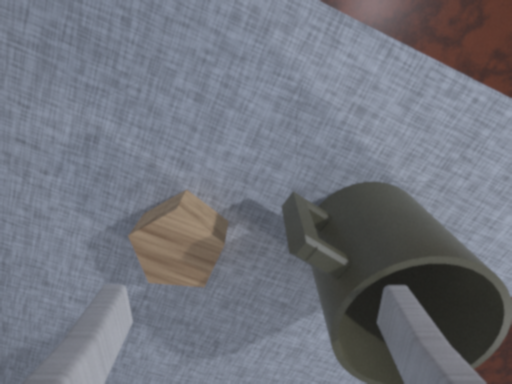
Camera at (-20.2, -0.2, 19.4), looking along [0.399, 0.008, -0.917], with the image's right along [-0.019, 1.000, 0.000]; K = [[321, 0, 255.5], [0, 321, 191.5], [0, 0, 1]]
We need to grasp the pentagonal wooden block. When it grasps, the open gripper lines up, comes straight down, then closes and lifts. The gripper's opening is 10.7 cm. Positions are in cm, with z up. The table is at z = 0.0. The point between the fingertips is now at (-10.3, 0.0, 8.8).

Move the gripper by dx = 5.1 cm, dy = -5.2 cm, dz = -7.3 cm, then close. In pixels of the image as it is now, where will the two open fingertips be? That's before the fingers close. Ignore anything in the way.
(103, 284) and (256, 285)

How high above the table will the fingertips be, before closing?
1.5 cm

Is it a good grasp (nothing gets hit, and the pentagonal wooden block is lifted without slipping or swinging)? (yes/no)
no

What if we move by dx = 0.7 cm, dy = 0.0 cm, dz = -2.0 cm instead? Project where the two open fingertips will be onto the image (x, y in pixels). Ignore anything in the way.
(146, 286) and (363, 286)

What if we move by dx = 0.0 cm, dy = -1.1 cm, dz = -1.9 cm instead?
(121, 276) and (344, 277)

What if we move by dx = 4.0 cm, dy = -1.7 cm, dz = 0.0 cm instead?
(104, 370) and (329, 370)

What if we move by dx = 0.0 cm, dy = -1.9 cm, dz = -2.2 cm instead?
(107, 272) and (326, 273)

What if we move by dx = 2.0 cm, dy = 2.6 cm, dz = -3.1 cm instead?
(204, 293) and (402, 293)

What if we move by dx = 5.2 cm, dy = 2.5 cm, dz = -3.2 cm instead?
(204, 335) and (387, 335)

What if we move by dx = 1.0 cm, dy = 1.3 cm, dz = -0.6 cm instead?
(166, 312) and (399, 313)
